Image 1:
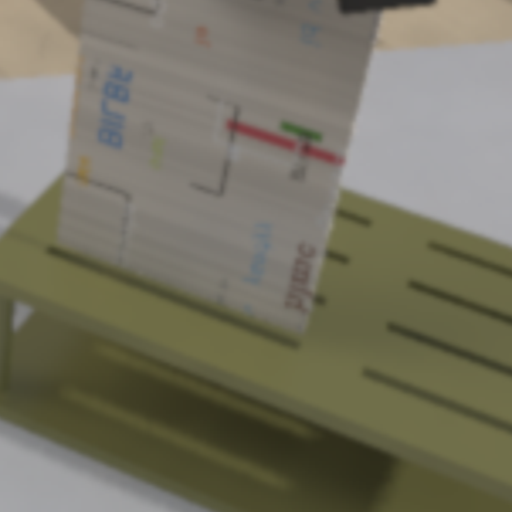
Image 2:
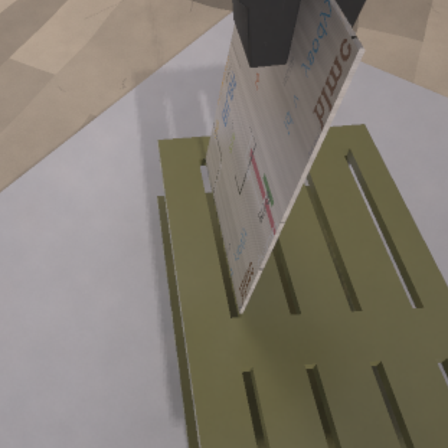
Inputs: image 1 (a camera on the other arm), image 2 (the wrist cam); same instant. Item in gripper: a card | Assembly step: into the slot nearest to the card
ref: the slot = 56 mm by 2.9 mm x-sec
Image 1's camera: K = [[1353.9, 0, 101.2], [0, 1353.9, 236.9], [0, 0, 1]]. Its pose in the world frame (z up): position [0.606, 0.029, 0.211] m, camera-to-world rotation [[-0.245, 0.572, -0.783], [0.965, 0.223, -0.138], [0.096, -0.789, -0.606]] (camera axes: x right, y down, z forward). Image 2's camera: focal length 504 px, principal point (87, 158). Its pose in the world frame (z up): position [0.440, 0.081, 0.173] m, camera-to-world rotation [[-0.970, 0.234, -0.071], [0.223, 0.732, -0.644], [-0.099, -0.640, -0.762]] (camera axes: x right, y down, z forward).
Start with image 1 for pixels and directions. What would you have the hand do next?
Swing the card's top 3.6° to the near side, pivoting on its tip. Shift the card 1.1 mm left. Then slide it straight in.
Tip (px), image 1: (176, 286)
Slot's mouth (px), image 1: (169, 296)
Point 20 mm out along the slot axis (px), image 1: (182, 216)
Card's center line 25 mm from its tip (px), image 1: (195, 181)
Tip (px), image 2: (221, 227)
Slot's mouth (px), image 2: (217, 228)
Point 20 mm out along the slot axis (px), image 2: (224, 190)
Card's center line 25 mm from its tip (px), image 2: (237, 175)
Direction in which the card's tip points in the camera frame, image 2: [0.04, 0.65, 0.76]
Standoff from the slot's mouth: 2.2 mm
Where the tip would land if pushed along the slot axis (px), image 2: (221, 231)
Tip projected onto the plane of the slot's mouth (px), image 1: (175, 295)
